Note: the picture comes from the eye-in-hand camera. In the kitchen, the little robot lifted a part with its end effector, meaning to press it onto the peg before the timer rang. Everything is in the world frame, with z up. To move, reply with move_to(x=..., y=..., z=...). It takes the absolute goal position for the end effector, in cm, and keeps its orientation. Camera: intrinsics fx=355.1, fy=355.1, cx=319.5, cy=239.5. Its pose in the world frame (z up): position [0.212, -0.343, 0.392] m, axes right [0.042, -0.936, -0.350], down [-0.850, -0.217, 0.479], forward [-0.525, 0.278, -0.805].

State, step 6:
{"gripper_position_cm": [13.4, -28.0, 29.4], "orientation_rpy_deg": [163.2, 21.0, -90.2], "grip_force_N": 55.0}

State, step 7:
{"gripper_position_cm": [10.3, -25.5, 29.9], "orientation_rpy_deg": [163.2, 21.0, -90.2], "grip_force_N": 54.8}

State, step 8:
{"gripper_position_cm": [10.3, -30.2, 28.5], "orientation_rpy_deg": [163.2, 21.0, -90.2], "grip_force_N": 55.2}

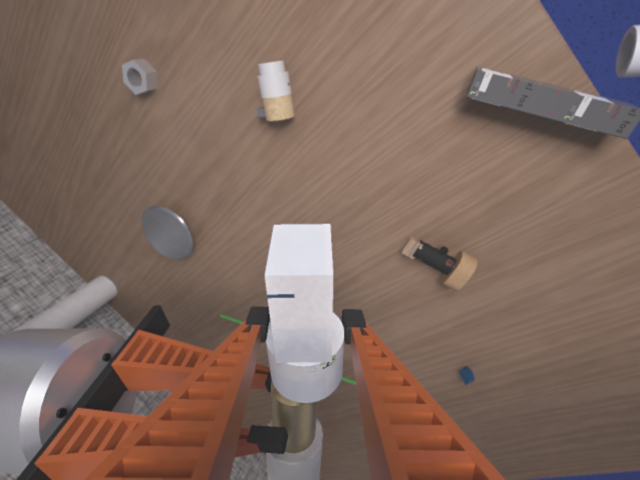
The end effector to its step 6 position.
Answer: move_to(x=13.4, y=-28.0, z=29.4)
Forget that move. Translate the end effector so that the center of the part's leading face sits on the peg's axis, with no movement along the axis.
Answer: move_to(x=10.3, y=-29.7, z=28.7)
